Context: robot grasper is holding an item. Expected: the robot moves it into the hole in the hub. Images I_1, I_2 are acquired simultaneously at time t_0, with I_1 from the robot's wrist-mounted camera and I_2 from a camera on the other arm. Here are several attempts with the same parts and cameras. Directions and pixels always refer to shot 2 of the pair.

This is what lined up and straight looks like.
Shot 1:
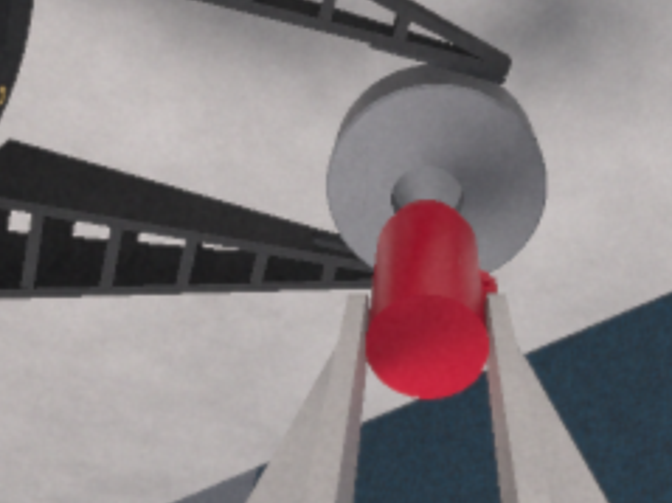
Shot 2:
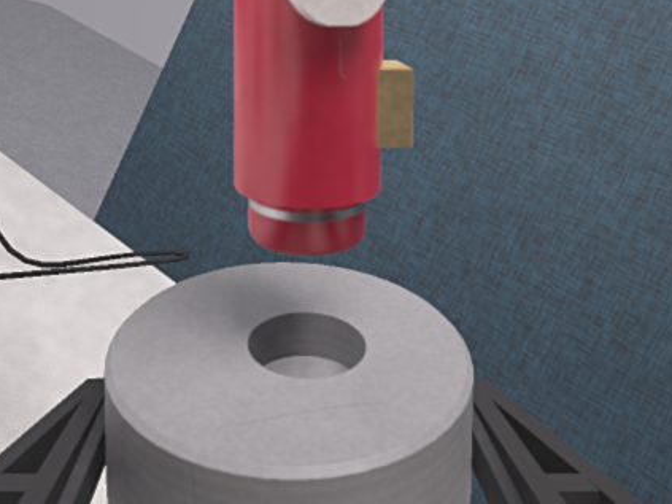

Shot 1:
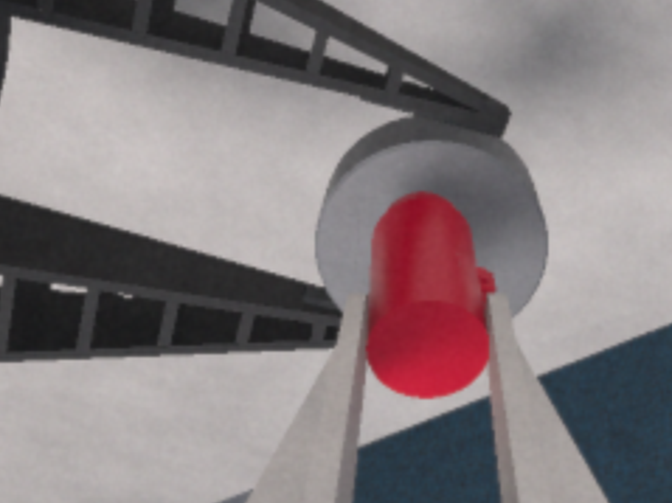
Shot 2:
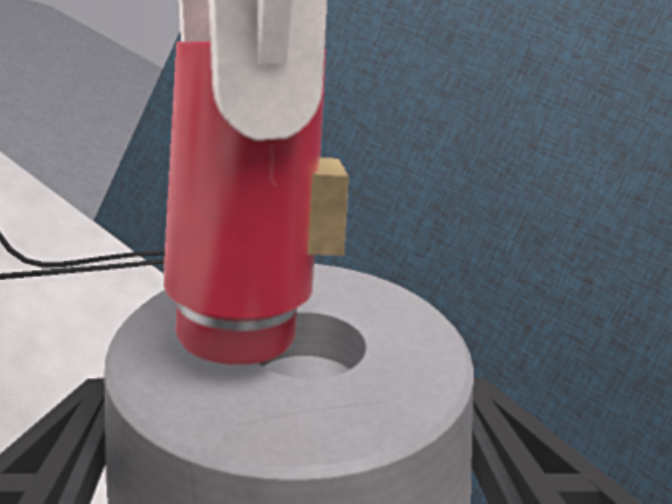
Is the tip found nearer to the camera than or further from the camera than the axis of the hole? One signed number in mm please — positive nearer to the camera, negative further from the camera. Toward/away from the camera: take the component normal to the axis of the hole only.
2.8
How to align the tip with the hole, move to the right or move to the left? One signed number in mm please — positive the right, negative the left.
9.0
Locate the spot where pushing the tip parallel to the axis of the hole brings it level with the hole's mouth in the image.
(235, 354)

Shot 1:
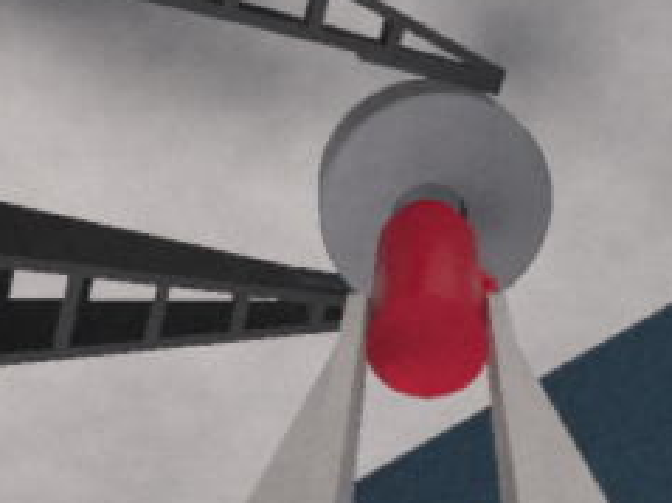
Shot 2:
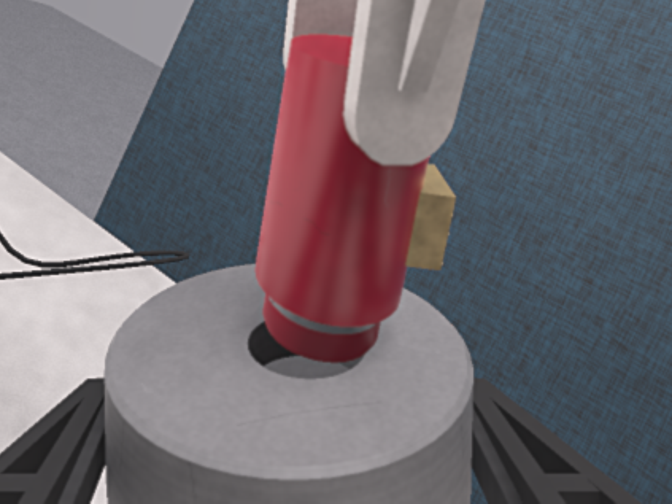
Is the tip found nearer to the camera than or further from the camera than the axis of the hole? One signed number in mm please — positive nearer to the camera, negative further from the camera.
0.2
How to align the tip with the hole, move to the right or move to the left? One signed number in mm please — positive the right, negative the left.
-1.6
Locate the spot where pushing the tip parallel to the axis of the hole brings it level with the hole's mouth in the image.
(319, 343)

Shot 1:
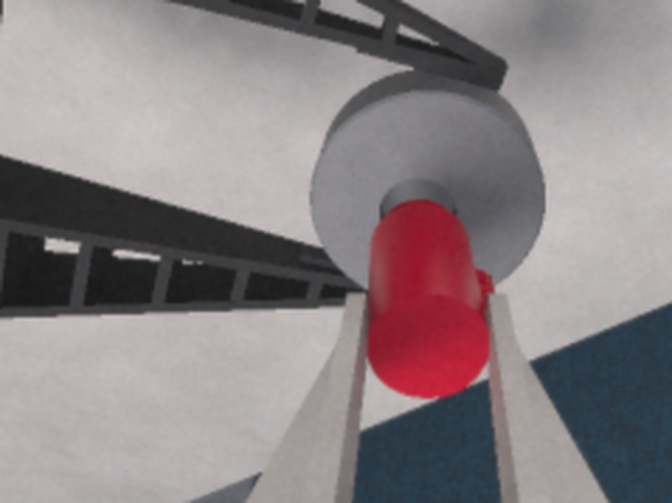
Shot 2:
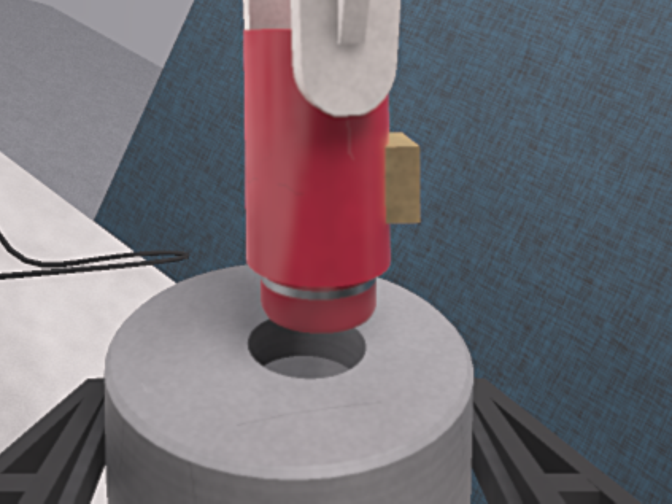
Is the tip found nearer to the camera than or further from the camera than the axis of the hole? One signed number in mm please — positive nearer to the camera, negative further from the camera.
-0.7
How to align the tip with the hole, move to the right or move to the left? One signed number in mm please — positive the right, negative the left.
-1.5
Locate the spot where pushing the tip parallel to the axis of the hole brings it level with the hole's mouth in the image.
(318, 339)

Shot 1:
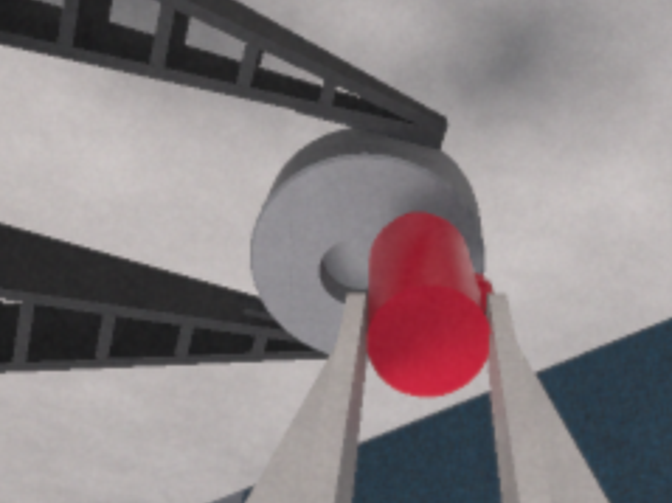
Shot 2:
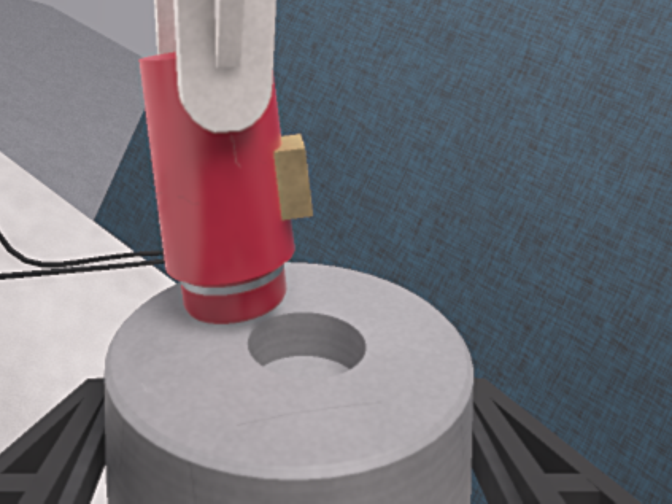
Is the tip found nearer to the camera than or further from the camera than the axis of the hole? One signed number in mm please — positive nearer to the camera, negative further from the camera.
-9.5
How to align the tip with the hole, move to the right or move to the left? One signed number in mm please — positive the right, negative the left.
9.6
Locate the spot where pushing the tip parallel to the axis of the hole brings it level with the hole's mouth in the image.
(236, 305)

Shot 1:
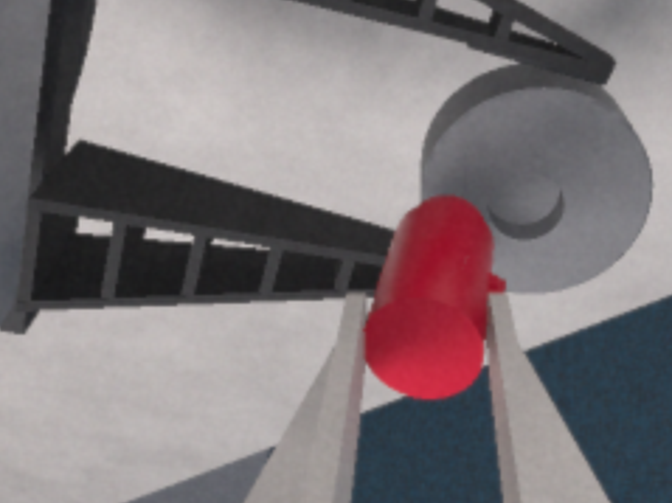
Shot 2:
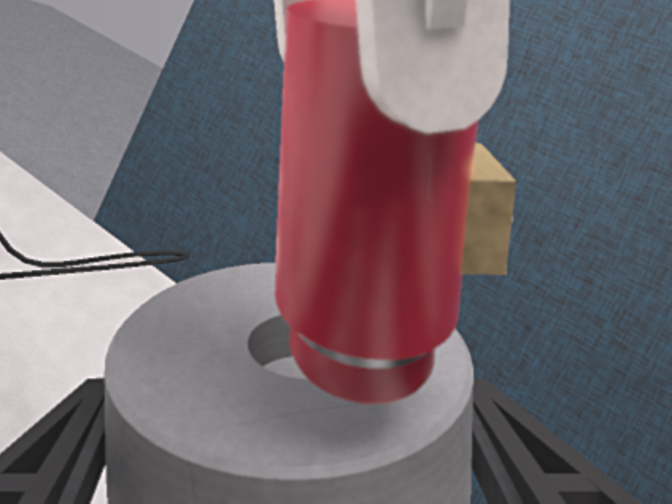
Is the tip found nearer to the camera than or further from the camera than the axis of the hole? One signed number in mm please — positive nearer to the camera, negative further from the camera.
14.7
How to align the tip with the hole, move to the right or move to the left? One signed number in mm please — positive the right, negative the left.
-6.2
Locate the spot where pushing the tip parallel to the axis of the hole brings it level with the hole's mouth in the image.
(359, 423)
